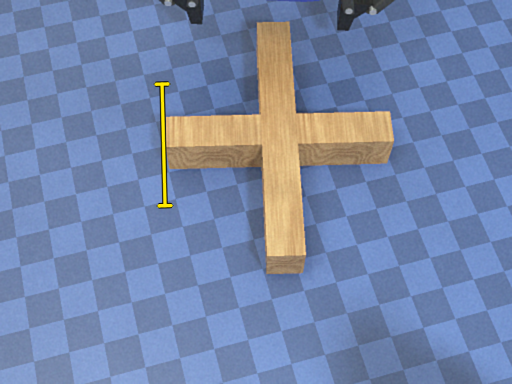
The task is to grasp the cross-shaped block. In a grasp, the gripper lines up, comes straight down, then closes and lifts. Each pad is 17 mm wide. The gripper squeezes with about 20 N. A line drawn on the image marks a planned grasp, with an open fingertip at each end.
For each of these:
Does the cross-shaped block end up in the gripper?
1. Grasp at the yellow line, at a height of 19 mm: Yes.
